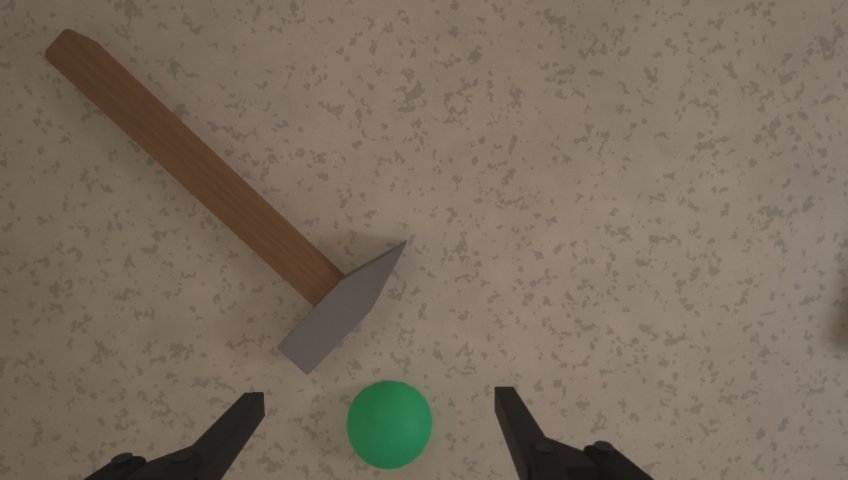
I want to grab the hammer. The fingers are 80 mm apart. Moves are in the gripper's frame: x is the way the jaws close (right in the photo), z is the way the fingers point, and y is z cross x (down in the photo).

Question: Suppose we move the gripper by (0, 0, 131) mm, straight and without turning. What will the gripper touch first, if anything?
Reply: The hammer
